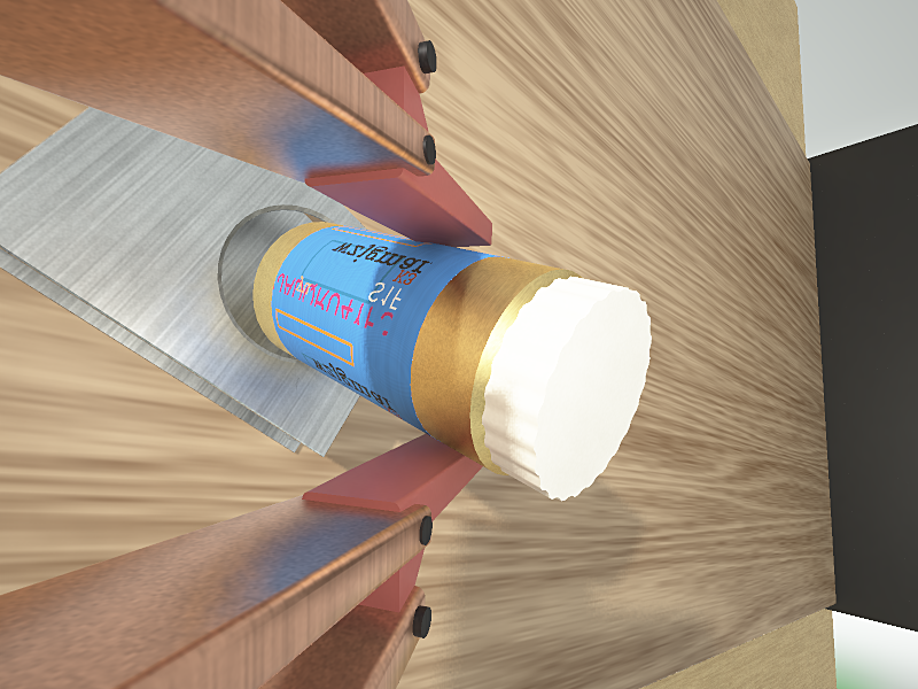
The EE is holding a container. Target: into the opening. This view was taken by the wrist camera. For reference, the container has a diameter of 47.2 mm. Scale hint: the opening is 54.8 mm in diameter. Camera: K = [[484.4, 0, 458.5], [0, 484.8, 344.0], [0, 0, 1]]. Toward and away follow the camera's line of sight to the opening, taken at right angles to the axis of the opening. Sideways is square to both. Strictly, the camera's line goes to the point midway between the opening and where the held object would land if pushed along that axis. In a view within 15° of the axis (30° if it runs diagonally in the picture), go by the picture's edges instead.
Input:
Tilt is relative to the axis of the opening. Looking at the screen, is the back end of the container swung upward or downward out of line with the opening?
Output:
downward
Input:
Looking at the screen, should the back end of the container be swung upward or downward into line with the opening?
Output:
upward
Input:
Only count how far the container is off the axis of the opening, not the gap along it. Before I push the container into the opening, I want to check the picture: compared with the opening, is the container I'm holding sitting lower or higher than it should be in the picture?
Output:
lower
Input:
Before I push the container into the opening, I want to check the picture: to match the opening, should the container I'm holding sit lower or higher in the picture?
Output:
higher
